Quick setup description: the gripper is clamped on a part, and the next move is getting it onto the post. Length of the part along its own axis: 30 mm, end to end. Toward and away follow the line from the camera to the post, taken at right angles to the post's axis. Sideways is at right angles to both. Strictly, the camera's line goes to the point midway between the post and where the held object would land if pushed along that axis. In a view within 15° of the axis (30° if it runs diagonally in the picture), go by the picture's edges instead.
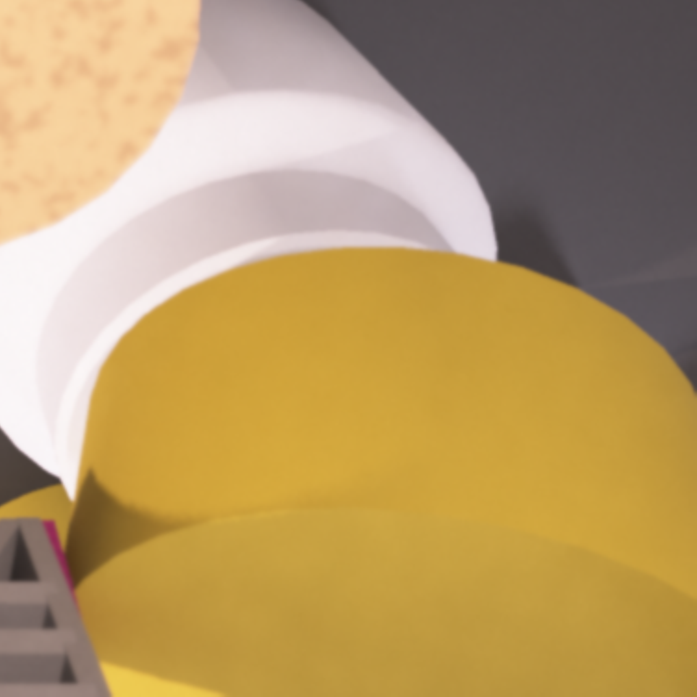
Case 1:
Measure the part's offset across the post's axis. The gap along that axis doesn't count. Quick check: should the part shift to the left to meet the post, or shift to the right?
It should shift to the left.

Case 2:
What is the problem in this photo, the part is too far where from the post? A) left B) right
B

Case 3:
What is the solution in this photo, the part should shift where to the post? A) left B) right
A

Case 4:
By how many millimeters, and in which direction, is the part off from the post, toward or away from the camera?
3.8 mm toward the camera

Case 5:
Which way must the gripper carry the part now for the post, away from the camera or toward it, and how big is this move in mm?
Away from the camera, 3.8 mm.

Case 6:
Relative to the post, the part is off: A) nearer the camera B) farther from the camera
A

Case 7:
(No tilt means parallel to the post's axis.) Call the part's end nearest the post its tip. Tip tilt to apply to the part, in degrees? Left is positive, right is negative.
+20°
